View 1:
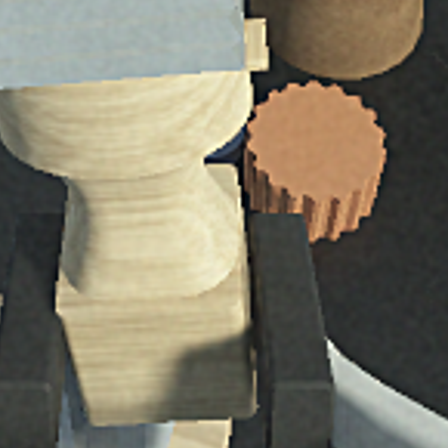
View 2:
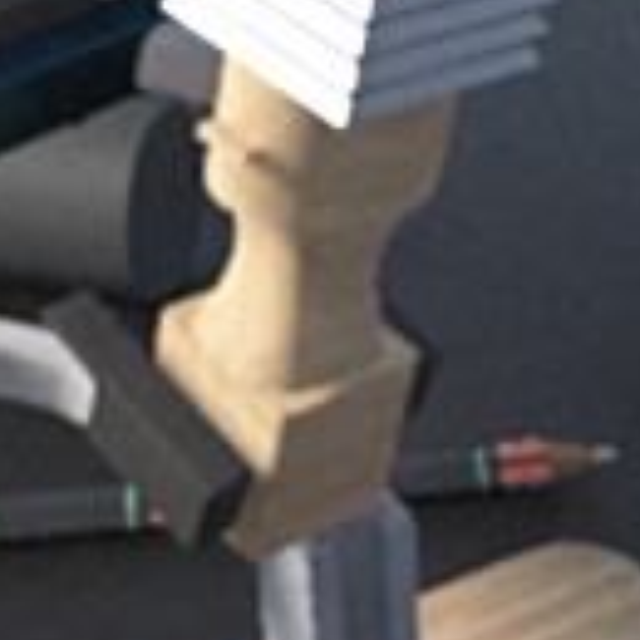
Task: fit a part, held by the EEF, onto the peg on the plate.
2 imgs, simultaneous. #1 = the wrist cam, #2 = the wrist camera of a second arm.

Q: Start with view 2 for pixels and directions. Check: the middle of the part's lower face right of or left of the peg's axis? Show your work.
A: Bottom at (261, 481), peg at (330, 496)
Gap along the axis ≈ 5.6 mm
Pushed straight on, it lands at (265, 520)
Its miss has a component of 67.1 px left
Scale that way ≈ 8.71 px/mm
Offset = 67.1 / 8.71 = 7.7 mm
Answer: left
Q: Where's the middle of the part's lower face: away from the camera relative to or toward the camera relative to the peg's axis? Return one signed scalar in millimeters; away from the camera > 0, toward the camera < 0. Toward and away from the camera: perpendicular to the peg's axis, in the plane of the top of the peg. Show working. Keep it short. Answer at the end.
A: View 2: bottom at (261, 481), peg at (330, 496)
View 1: bottom at (172, 346), peg at (108, 346)
Let g be the gap along the axis, d the offset away from view 2's camera, and s the offset to the right in view 2
s ≈ -7.7 mm
In view 2 it looks 2.2 mm out along the axis: 0.8 g + 0.61 d + 0.01 s = 2.2
In view 1 it looks -0.8 mm out along the axis: 0.39 g - 0.63 d + 0.67 s = -0.8
Solving: g = 5.5 mm, d = -3.5 mm
Answer: -3.5
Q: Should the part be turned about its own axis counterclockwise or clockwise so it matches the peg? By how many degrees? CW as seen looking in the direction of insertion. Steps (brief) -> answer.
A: Across its bottom, its midline runs from (203, 432) to (322, 533)
Matched to the peg, that would run from (223, 426) to (302, 540)
So it's rolled about 16° counterclockwise
Answer: clockwise, 16°
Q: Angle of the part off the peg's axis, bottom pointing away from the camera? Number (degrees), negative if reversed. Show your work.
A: If it were straight, the part would be seen about 53° from end-on
It's seen about 50° from end-on
Its upper end leans 53 - 50 = 3° toward the camera, so its bottom points away from the camera
Answer: 3
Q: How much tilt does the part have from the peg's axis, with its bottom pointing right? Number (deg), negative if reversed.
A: -13
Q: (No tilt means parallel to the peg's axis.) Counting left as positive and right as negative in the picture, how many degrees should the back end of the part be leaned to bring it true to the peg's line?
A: 13°
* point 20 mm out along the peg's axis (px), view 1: (103, 274)
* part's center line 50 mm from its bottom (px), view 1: (111, 43)
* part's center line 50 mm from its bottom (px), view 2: (340, 95)
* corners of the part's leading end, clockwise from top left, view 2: (135, 461), (267, 404), (386, 500), (254, 567)
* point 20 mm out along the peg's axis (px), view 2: (319, 352)
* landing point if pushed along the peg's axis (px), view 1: (172, 365)
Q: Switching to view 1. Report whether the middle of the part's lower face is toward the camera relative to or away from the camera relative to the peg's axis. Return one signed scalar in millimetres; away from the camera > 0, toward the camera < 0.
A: -2.7
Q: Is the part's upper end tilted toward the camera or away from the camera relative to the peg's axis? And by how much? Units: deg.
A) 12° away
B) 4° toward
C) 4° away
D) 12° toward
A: A
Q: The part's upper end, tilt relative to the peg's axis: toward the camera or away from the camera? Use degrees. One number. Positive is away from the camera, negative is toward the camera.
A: 12
